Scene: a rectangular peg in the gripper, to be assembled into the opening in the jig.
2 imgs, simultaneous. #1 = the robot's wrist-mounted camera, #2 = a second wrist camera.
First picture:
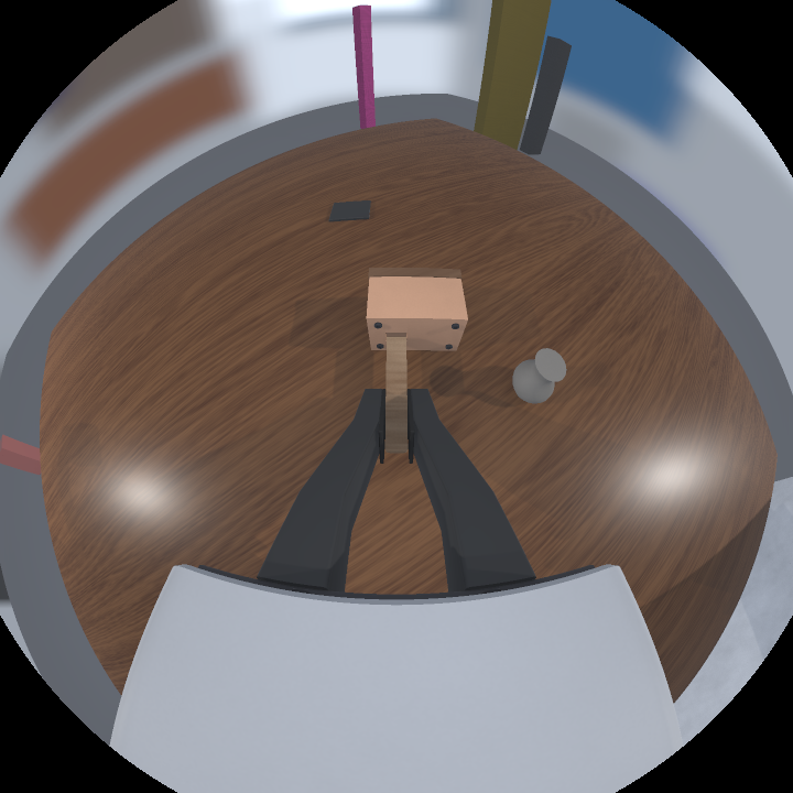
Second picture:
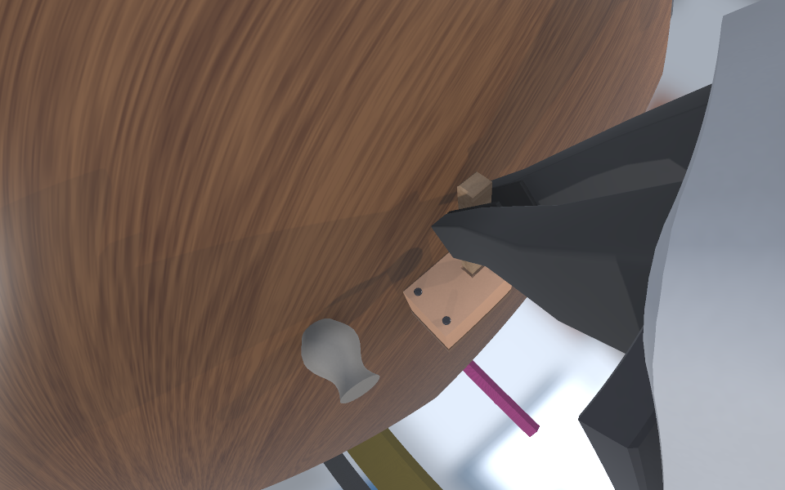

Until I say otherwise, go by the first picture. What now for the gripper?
It's lined up and straight, so push it straight in.
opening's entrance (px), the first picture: (396, 336)
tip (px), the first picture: (396, 339)
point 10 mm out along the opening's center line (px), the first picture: (396, 353)
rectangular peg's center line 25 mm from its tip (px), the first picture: (396, 382)
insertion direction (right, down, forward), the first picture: [0.00, -0.94, 0.35]
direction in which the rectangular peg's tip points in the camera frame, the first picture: [0.00, -0.94, 0.35]
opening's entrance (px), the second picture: (473, 265)
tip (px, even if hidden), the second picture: (474, 263)
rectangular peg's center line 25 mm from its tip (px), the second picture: (474, 236)
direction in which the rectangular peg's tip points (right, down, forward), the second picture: [0.20, 0.53, 0.83]
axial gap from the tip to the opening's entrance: 1.8 mm
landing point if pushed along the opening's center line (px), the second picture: (474, 265)
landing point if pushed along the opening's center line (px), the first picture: (396, 336)
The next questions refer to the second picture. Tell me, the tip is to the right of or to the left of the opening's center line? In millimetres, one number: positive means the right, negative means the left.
0.1
